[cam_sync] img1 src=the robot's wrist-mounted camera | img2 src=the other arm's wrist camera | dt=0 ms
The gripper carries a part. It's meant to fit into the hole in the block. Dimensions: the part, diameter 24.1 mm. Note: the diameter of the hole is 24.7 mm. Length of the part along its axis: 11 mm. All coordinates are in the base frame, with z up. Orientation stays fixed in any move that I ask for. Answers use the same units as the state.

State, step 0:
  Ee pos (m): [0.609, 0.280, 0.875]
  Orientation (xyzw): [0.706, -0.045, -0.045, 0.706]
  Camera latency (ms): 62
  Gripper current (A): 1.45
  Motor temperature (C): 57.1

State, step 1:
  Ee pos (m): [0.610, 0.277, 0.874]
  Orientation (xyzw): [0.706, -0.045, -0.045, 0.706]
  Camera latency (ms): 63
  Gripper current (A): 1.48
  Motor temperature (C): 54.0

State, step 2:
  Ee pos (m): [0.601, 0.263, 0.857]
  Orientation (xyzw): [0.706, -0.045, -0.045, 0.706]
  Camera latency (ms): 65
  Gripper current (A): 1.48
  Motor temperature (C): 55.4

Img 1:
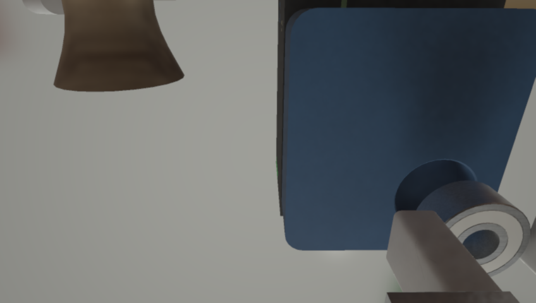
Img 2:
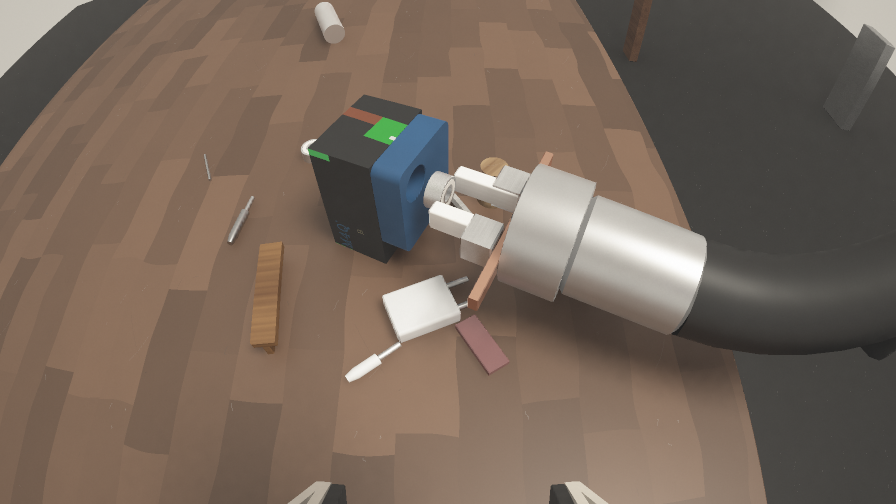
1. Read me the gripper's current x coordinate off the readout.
0.601
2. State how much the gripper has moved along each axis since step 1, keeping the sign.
[-0.009, -0.014, -0.017]
